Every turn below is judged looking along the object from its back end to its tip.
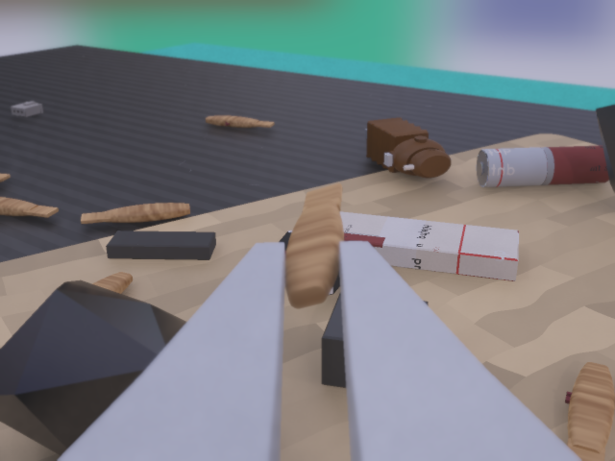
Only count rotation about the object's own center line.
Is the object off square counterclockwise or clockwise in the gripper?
Counterclockwise
